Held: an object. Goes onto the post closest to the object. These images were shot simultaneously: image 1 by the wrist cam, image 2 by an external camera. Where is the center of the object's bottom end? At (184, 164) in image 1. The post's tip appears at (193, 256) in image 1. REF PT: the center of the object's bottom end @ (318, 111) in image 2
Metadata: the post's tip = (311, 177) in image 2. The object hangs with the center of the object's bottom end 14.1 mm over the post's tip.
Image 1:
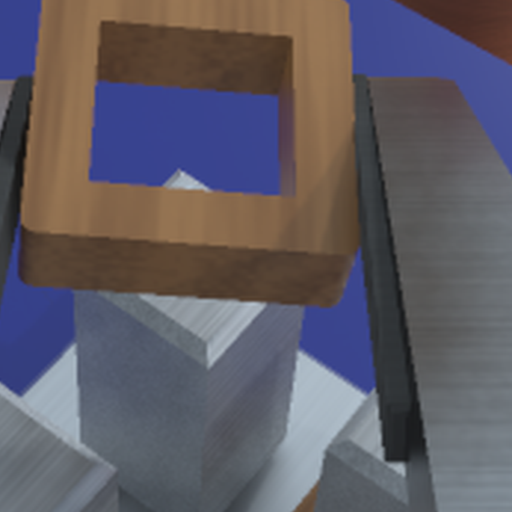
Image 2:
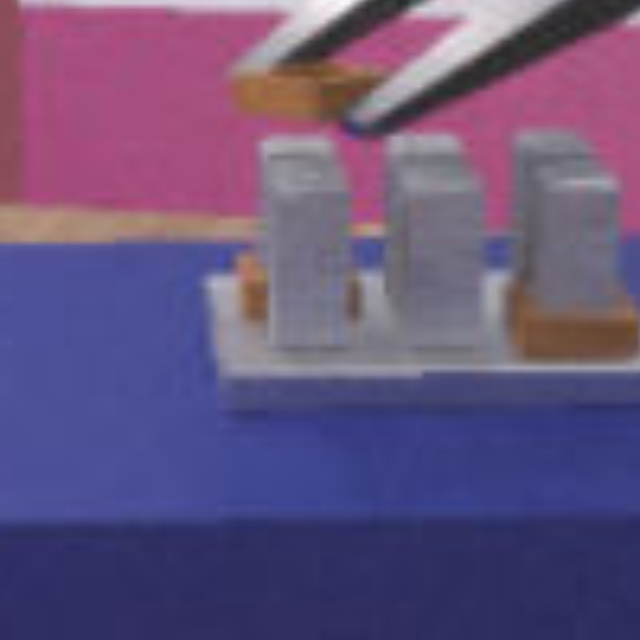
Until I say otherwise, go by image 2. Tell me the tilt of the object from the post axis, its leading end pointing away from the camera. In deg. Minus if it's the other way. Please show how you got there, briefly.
If it were straight, the object would be seen about 76° from end-on
It's seen about 82° from end-on
Its back end leans 82 - 76 = 6° away from the camera, so its leading end points towards the camera
Answer: -6
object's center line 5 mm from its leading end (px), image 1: (190, 128)
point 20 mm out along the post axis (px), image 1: (200, 109)
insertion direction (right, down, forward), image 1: [-0.04, 0.66, 0.75]
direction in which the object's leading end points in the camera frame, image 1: [-0.11, 0.61, 0.78]
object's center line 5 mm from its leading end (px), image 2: (318, 86)
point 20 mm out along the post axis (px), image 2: (312, 82)
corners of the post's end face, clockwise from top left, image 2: (277, 170), (338, 168), (344, 184), (283, 186)
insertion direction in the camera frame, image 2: [0.04, 0.96, 0.29]
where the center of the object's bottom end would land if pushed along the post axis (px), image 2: (318, 177)
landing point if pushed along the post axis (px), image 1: (180, 264)
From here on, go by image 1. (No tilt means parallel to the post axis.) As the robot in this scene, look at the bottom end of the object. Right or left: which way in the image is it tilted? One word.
left
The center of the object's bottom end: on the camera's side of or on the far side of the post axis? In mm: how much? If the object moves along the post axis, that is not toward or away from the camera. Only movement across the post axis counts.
camera's side, 0.9 mm
